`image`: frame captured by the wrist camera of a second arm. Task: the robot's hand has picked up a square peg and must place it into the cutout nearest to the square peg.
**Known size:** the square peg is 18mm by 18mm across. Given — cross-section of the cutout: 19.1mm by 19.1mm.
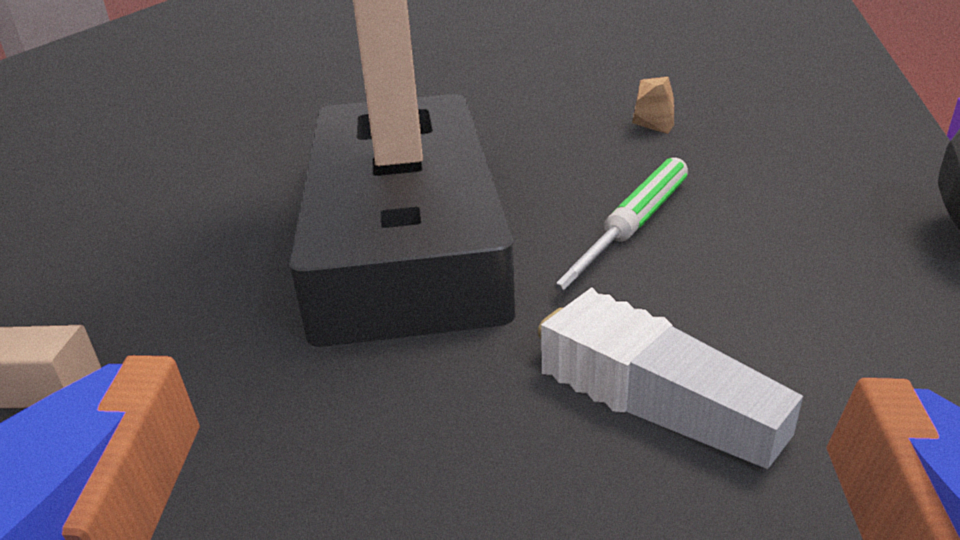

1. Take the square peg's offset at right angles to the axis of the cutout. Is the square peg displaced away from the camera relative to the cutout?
Yes
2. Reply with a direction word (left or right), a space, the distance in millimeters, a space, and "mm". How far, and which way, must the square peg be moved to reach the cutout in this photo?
left 1.1 mm
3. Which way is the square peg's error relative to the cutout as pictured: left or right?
Right
